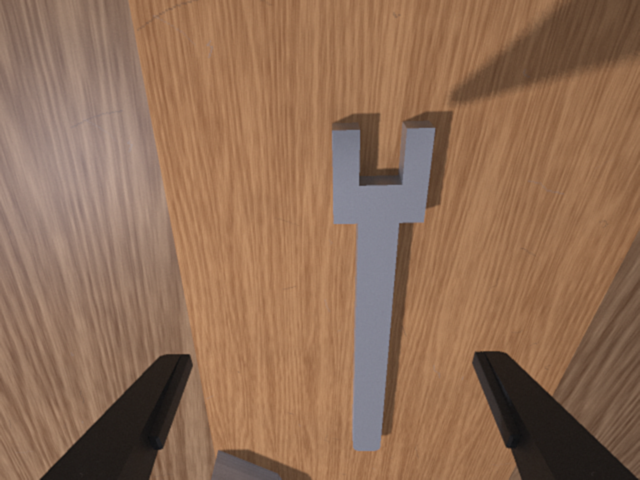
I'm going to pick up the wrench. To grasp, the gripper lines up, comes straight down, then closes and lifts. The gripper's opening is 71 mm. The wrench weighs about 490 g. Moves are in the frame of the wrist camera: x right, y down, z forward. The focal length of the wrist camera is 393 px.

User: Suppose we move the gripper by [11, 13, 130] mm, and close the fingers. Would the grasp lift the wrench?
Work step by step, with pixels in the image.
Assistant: Open fingertips: [282, 314] and [404, 312]
Their height above the table: 5 mm
Way in: clear.
The fingers overlap it by 7 mm from their tips.
Width at the pads: 19 mm
Once gripped, the pads press on it head-on.
Weight: about 490 g
Center of mass: [372, 312], 2 mm horizontally from the middle of where it's gripped
The pads can hold that.
Answer: Yes.

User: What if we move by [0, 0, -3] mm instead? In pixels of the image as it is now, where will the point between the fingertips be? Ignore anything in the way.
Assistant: [331, 361]

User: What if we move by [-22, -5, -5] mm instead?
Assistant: [239, 341]

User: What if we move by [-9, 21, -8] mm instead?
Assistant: [292, 459]

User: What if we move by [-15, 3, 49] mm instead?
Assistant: [287, 328]

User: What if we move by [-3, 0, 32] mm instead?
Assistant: [319, 329]

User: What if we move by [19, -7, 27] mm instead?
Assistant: [386, 311]

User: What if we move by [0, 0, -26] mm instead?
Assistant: [335, 399]

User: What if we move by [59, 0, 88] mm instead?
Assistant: [450, 302]
